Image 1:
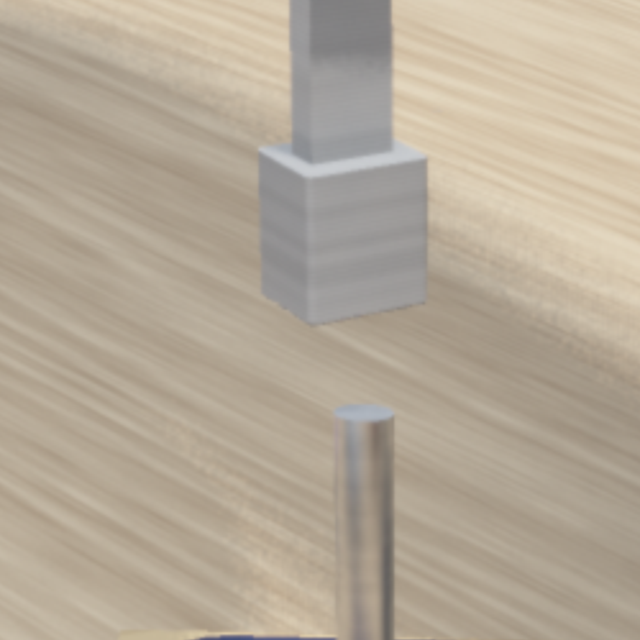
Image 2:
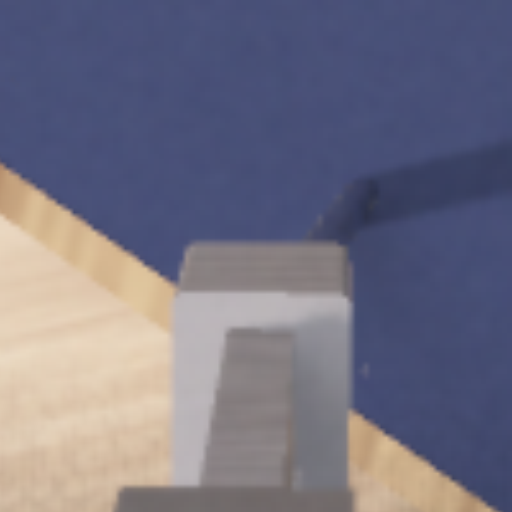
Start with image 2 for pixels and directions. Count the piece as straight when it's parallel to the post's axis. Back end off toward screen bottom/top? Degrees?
Toward screen bottom, 3°
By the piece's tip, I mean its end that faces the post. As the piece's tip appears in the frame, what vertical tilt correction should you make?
Tip tilted down
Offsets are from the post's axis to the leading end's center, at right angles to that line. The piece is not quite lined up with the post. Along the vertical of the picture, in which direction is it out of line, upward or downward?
Upward
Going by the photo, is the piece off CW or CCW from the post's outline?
It's off 34° CCW.
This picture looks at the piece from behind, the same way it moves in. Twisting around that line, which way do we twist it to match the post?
Clockwise.
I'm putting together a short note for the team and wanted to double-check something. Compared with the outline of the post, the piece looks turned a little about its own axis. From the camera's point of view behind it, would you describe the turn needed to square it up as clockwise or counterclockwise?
Clockwise
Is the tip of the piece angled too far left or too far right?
Too far left
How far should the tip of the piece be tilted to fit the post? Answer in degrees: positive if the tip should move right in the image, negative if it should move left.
+6°
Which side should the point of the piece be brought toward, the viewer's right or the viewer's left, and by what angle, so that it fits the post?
The viewer's right, 6°
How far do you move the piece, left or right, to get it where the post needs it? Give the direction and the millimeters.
1.5 mm left
